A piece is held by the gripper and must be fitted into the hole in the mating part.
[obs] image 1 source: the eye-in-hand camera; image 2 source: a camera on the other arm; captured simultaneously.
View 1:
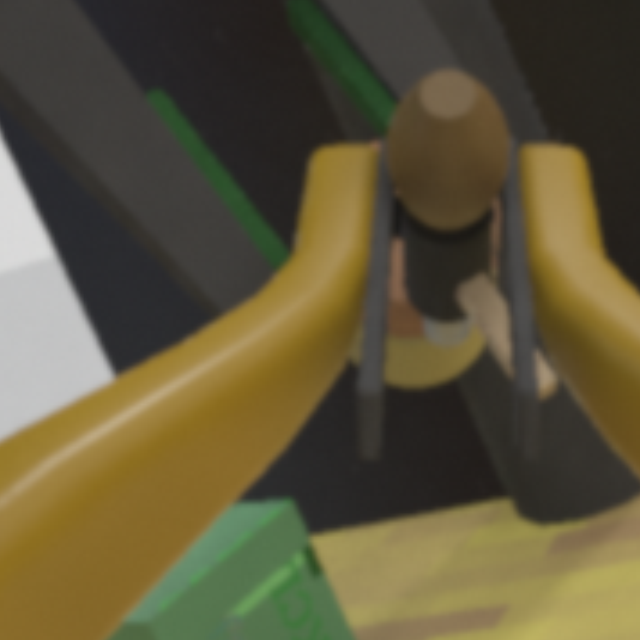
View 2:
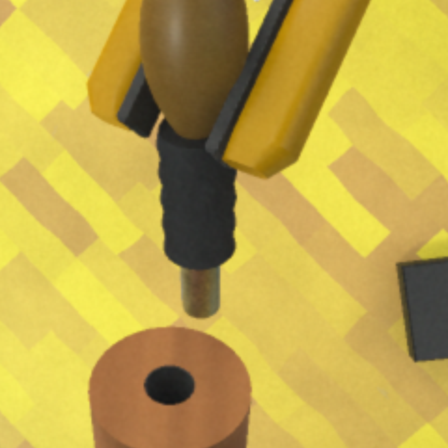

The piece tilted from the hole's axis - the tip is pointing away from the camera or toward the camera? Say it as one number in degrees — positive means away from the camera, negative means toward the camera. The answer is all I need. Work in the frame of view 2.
3
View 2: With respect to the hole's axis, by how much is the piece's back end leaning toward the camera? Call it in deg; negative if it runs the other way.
3
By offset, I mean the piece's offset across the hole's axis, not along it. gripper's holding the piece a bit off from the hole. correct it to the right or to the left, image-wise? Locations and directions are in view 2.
to the left
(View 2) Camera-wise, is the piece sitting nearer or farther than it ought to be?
farther
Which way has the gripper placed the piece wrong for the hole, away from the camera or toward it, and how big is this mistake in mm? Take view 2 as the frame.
Away from the camera, 10 mm.
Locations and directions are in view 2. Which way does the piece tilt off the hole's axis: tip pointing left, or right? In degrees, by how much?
2 degrees right
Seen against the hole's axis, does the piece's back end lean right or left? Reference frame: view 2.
left
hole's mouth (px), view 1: [409, 216]
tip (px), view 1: [447, 325]
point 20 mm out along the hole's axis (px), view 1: [405, 107]
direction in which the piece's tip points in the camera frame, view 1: [0.00, 0.49, 0.87]
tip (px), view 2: [200, 305]
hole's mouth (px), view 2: [169, 384]
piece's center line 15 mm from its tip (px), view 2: [197, 183]
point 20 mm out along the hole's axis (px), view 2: [167, 199]
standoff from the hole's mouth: 1 mm
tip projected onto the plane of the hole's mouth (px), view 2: [200, 310]
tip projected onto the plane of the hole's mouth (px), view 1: [447, 327]
